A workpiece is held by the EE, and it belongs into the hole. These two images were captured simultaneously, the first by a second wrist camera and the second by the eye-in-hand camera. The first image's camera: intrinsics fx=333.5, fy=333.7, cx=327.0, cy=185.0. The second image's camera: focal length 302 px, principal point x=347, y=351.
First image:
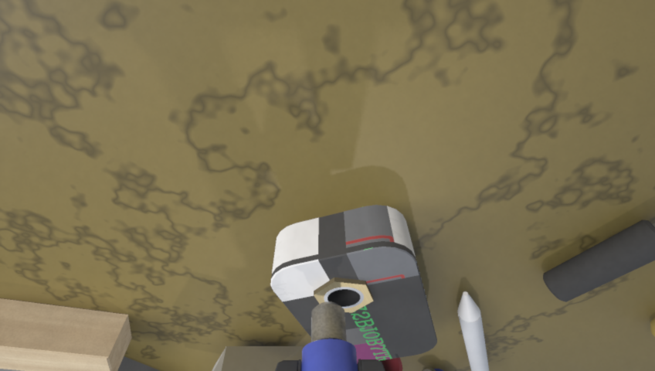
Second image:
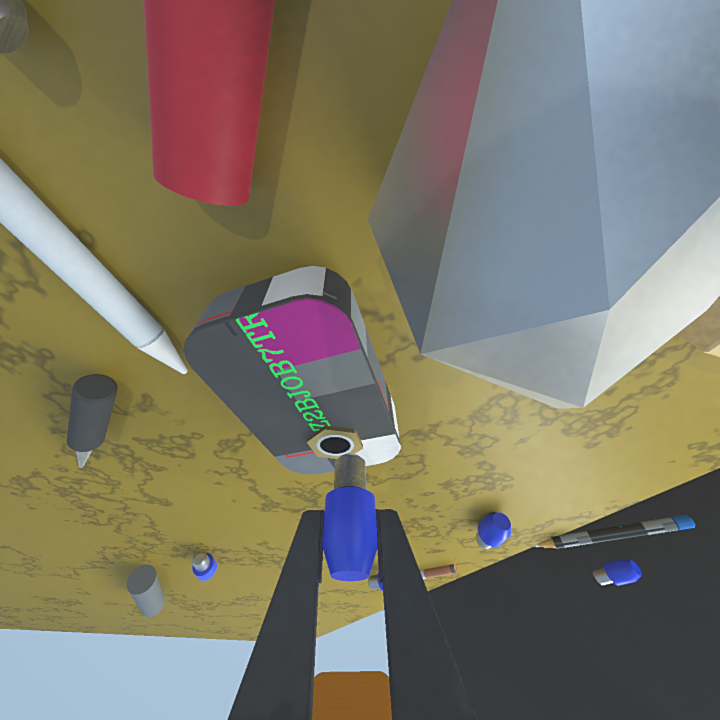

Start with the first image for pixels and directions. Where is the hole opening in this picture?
x=343, y=298

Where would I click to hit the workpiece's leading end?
x=328, y=307

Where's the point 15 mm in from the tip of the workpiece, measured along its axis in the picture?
x=329, y=354

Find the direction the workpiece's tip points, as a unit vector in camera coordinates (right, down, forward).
[-0.02, -0.66, 0.75]

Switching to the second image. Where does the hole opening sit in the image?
x=335, y=445

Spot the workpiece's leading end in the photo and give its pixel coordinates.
x=350, y=458

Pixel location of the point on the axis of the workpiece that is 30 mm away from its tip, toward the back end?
x=349, y=555

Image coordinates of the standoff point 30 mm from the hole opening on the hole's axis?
x=332, y=536

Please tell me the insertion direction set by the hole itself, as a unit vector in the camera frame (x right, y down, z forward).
[0.00, -0.65, 0.76]

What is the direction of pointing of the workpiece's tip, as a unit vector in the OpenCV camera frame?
[0.01, -0.65, 0.76]

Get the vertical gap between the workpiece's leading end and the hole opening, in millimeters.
4.4 mm

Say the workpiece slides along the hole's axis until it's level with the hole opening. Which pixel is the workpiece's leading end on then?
x=350, y=448

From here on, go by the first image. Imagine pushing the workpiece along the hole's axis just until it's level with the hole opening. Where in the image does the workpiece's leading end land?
x=327, y=295

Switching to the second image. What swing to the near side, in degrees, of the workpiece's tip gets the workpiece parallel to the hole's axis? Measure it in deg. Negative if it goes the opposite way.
0

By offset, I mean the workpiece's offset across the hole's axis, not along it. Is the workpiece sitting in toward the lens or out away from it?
out

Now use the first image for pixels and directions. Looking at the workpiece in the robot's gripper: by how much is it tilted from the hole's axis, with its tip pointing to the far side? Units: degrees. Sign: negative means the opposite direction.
0
